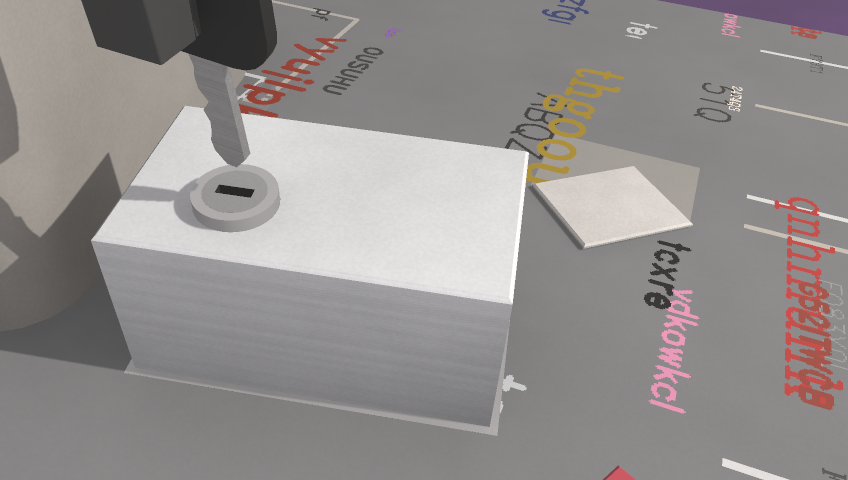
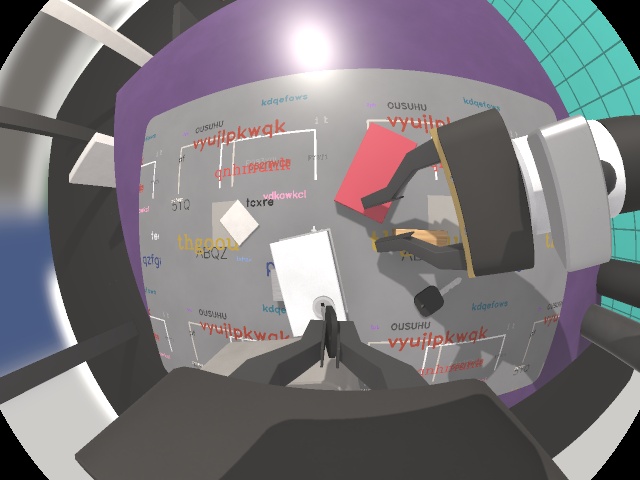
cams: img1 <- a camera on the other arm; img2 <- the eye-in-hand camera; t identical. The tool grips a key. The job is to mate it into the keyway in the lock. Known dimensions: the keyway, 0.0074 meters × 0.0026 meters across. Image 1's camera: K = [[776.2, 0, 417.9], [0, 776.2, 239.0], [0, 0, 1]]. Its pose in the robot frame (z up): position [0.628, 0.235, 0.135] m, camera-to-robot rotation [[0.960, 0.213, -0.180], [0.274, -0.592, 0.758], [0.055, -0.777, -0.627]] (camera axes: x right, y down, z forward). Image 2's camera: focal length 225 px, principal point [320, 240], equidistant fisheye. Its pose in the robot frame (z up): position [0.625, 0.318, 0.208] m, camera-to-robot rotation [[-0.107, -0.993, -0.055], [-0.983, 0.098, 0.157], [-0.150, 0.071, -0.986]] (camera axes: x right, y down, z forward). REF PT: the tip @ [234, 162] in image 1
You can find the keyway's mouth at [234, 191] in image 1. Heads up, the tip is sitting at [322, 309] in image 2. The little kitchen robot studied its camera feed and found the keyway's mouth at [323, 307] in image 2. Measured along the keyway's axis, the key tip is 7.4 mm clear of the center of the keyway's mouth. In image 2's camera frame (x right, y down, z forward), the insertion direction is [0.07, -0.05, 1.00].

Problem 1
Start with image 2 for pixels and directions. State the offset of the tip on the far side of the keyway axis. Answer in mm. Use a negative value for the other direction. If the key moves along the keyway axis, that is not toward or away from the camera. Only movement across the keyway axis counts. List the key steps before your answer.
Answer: Image 2: tip at [322, 309], keyway at [323, 307]
Image 1: tip at [234, 162], keyway at [234, 191]
Let g be the gap along the axis, d the offset away from image 2's camera, and s the offset to the right in image 2
s ≈ -0.3 mm
In image 2 it looks 1.7 mm out along the axis: 0.35 g + 0.94 d = 1.7
In image 1 it looks 5.4 mm out along the axis: 0.77 g + 0.46 d - 0.44 s = 5.4
Solving: g = 7.4 mm, d = -1.0 mm
Final answer: -1.0

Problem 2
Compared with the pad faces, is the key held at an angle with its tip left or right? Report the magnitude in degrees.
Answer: 10° left

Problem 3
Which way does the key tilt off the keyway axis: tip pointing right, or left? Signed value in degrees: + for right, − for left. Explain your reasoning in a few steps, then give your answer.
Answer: Tip at [322, 309]
50 mm back along its center line: [333, 338]
If it were straight, that would be at [317, 341]
The difference has a component of 15.1 px right
At about 1.89 px/mm, that's 15.1 / 1.89 = 8.0 mm
Its rear end leans asin(8.0 / 50) = 9° that way, so its tip points left
Final answer: -9

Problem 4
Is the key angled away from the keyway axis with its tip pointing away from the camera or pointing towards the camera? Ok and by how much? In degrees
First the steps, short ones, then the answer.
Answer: Tip at [322, 309]
50 mm back along its center line: [333, 338]
If it were straight, that would be at [317, 341]
The difference has a component of 5.0 px towards the camera
At about 1.61 px/mm, that's 5.0 / 1.61 = 3.1 mm
Its rear end leans asin(3.1 / 50) = 4° that way, so its tip points away from the camera
Final answer: 4° away

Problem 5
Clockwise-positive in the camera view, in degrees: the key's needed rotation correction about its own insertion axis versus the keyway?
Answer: -14°

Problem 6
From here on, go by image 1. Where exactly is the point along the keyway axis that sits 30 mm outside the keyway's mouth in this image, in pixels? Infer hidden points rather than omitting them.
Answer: [213, 56]

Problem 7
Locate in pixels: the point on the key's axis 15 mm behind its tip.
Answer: [219, 104]

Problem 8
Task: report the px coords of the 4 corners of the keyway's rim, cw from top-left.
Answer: [218, 184], [255, 189], [250, 198], [214, 192]

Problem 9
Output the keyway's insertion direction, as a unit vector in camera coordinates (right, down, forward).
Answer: [-0.04, 0.72, 0.69]

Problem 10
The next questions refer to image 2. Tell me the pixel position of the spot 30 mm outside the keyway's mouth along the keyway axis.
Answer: [320, 322]

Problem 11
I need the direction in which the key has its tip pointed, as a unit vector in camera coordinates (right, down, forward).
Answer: [-0.10, -0.01, 0.99]

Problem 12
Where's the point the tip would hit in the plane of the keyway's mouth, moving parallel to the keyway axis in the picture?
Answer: [323, 306]

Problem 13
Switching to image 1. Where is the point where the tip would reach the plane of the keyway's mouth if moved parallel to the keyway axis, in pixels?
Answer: [239, 191]

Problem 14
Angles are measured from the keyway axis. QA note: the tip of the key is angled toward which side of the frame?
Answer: Right

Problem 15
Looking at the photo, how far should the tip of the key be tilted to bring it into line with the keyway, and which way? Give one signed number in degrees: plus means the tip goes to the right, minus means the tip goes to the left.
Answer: -4°
